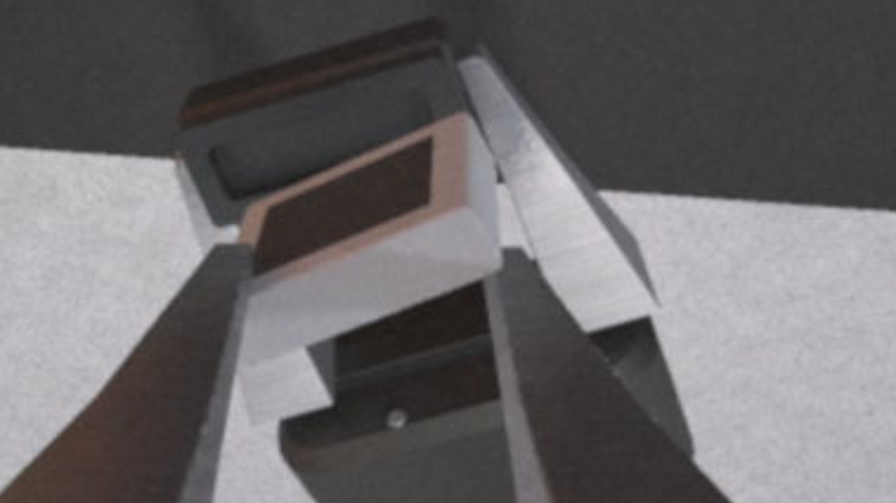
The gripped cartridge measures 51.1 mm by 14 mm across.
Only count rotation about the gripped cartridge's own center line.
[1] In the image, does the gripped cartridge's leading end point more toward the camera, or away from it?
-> Away
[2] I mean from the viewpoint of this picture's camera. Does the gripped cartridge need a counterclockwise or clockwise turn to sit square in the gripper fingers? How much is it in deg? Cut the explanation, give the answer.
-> Clockwise, 29°
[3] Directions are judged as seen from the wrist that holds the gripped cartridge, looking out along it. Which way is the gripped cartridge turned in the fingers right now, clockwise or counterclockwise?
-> Counterclockwise
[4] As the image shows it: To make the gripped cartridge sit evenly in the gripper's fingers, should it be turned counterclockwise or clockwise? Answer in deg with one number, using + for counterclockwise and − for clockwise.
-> -29
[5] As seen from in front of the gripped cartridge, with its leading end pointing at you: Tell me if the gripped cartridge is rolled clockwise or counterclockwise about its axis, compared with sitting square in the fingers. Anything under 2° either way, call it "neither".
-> Clockwise
